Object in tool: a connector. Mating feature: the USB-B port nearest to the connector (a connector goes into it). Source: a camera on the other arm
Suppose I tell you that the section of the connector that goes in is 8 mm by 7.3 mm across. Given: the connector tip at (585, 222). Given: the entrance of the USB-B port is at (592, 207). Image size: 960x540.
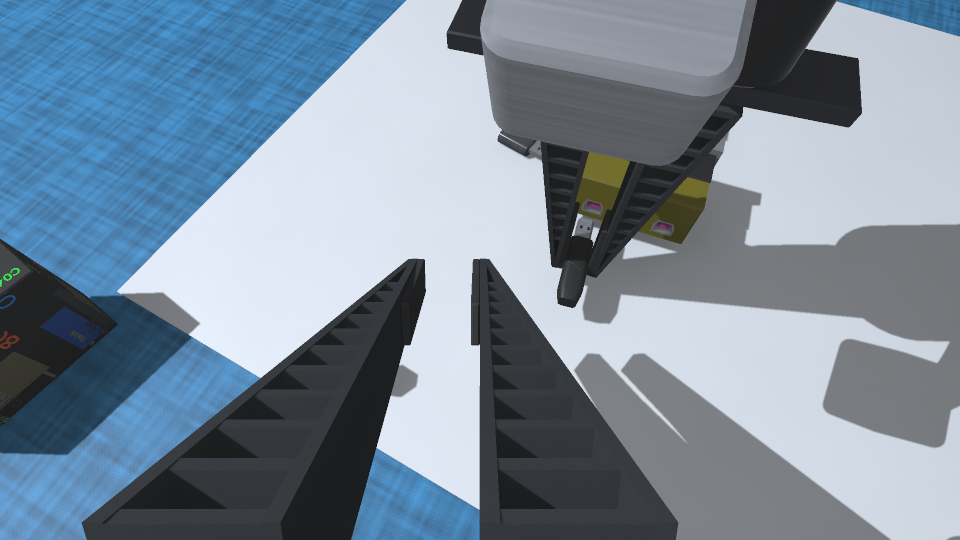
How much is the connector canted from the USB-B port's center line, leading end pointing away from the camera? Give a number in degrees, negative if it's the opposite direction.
-2

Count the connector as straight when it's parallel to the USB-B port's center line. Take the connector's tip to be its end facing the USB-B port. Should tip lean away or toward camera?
away

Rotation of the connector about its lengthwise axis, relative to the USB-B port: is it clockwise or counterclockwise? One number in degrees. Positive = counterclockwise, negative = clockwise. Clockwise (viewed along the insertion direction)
0

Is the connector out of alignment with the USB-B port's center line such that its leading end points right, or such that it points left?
left

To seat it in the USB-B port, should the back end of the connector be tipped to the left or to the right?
left

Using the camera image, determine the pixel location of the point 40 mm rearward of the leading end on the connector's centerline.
(569, 293)

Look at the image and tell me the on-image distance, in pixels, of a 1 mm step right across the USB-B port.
2.0

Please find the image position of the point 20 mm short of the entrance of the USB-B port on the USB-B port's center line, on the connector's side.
(582, 238)

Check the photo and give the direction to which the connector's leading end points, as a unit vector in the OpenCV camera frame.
[0.28, -0.85, 0.44]

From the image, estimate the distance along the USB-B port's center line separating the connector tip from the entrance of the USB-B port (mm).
10.8 mm

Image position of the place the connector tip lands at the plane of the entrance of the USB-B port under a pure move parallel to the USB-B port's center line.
(591, 205)

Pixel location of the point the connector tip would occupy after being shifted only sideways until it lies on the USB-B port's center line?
(587, 223)

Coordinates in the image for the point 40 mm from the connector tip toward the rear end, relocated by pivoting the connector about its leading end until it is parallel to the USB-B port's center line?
(563, 290)

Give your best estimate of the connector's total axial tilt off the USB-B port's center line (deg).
4 deg
